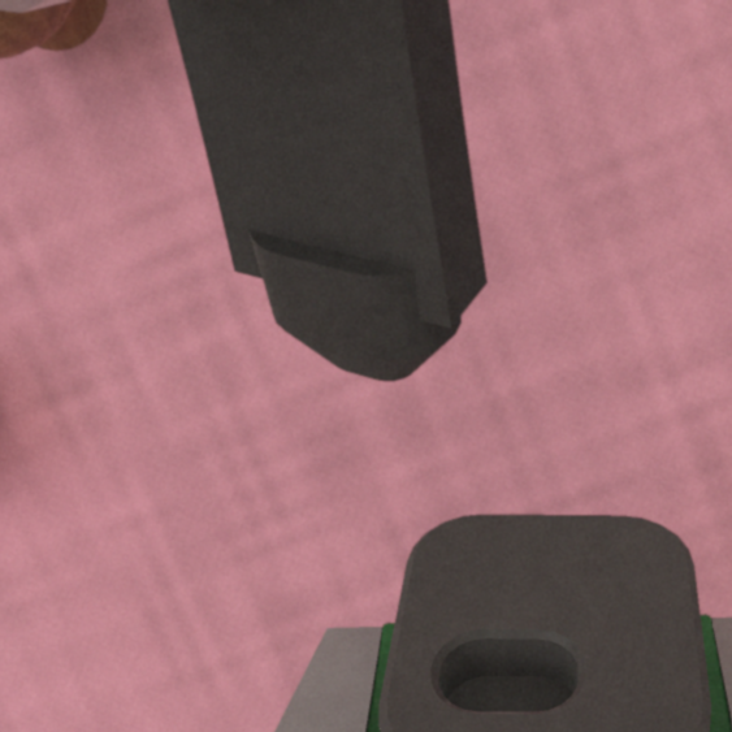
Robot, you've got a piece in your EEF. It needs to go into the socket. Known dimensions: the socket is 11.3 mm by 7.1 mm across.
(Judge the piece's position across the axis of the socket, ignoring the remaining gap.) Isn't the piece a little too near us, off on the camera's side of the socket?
No

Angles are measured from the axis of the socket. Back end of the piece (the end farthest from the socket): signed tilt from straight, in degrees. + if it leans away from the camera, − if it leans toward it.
-4.7°

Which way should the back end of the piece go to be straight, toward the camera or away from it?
Away from the camera, by 4.7°.

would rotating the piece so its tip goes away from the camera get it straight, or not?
no

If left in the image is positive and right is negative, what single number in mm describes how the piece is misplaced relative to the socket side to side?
+6 mm

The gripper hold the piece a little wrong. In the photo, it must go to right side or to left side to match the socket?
Right side

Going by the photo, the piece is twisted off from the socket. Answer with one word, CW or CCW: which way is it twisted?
CW

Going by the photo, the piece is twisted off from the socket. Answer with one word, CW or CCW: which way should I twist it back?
CCW
